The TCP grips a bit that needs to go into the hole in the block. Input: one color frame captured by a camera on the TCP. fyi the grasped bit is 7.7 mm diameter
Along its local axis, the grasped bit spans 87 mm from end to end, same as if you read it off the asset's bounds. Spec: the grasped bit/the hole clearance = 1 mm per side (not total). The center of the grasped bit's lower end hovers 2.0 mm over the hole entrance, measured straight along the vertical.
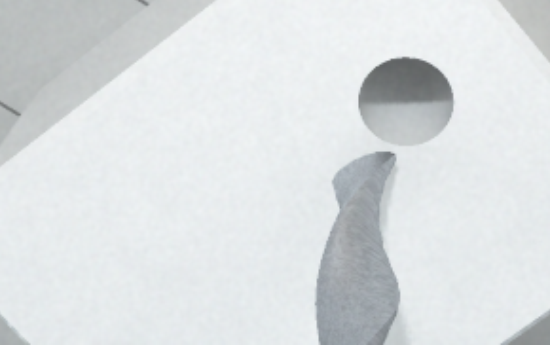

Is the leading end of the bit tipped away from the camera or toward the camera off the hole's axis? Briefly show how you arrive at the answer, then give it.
Leading end at [364, 170]
10 mm back along its center line: [360, 249]
If it were straight, that would be at [358, 223]
The difference has a component of 27.7 px away from the camera
At about 9.75 px/mm, that's 27.7 / 9.75 = 2.8 mm
Its tail end leans asin(2.8 / 10) = 16° that way, so its leading end points toward the camera
Final answer: Toward
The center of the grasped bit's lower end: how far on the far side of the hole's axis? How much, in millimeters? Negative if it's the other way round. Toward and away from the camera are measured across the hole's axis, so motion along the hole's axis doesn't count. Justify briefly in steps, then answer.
Leading end at [364, 170], hole at [406, 101]
Gap along the axis ≈ 2.0 mm
Pushed straight in, it lands at [365, 160]
Its miss has a component of 61.5 px away from the camera
Scale that way ≈ 9.12 px/mm
Offset = 61.5 / 9.12 = 6.7 mm
Final answer: +6.7
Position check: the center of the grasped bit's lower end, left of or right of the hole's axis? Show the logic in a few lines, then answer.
Leading end at [364, 170], hole at [406, 101]
Gap along the axis ≈ 2.0 mm
Pushed straight in, it lands at [365, 160]
Its miss has a component of 36.6 px left
Scale that way ≈ 9.85 px/mm
Offset = 36.6 / 9.85 = 3.7 mm
Final answer: Left
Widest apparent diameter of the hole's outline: 96 px
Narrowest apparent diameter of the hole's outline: 88 px
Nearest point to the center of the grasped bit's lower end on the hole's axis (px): [405, 110]
